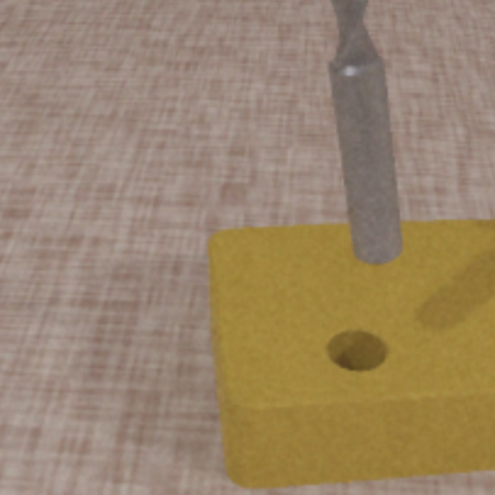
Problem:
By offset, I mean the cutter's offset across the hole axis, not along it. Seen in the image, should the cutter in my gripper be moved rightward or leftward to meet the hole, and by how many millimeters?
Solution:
Leftward, 1.8 mm
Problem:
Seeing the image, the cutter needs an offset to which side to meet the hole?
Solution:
The left
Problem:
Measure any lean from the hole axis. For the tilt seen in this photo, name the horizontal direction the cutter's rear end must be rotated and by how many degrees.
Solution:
Right, 11°
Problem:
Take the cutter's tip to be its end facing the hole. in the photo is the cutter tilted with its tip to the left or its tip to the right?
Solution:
right
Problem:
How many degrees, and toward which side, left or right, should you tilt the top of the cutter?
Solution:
11 degrees, right
